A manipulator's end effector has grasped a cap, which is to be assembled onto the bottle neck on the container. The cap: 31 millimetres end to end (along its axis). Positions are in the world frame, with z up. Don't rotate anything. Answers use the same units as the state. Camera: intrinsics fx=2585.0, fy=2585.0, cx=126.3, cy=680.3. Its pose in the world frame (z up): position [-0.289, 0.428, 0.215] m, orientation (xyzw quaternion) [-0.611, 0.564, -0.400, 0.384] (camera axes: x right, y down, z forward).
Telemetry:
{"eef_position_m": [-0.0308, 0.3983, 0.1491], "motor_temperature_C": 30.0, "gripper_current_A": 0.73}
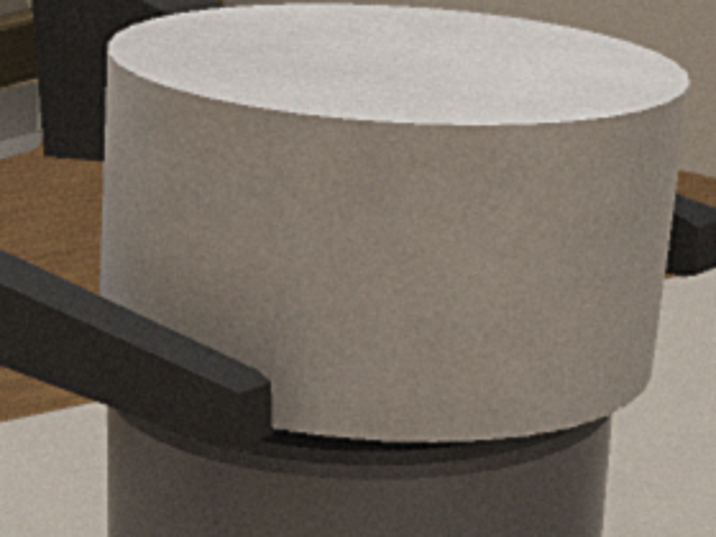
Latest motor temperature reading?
30.0 C

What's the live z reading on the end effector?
0.1491

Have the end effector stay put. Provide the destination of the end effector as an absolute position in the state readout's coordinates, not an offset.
[-0.0308, 0.3983, 0.1491]

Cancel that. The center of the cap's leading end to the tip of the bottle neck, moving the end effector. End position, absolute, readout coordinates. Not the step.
[-0.0300, 0.3995, 0.1457]
